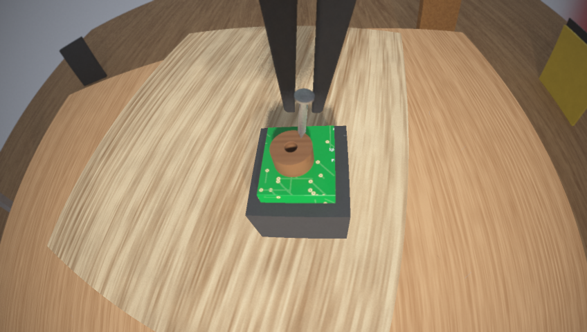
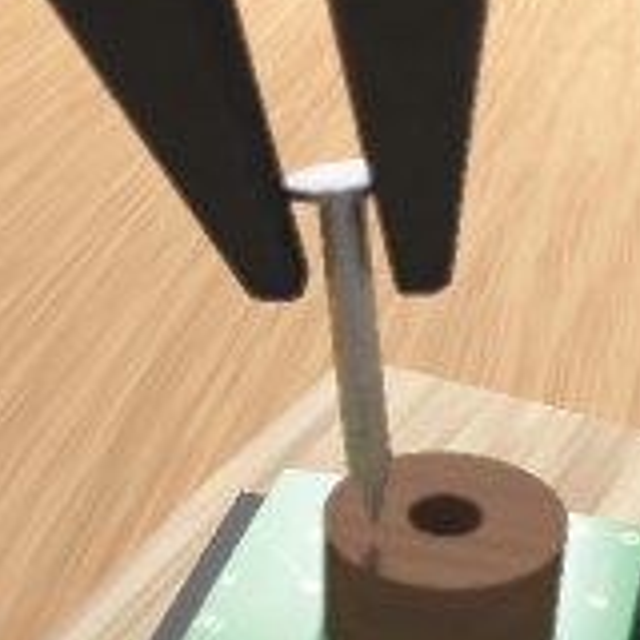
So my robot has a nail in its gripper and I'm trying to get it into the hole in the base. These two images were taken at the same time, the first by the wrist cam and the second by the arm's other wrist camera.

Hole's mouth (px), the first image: (290, 146)
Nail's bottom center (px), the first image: (301, 137)
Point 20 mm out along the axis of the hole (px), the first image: (283, 115)
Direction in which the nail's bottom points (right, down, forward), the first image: [-0.02, 0.48, 0.88]
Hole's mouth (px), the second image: (445, 514)
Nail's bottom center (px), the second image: (376, 522)
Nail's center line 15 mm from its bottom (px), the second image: (355, 339)
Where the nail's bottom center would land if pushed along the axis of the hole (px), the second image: (375, 534)
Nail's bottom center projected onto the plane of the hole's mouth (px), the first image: (301, 139)

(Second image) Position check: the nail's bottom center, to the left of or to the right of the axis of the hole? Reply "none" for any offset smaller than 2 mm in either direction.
Left

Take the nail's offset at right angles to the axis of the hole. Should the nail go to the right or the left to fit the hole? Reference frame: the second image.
It should go to the right.

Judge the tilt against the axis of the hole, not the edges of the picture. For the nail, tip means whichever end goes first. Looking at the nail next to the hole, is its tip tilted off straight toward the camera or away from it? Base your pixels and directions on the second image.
Its tip is tilted off toward the camera.

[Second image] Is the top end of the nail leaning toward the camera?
No

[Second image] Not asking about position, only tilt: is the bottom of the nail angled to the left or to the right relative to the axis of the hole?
Right

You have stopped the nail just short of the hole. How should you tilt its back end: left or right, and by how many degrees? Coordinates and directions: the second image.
Right, 8°

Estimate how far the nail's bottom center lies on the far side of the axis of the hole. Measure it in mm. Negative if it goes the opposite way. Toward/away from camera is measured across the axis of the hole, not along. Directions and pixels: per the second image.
-3

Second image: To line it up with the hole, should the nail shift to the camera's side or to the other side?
the other side

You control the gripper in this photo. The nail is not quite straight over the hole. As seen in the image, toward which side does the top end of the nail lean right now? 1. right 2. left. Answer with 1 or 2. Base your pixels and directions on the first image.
1

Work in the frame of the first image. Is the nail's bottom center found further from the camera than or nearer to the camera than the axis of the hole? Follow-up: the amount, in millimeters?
Further, 3 mm
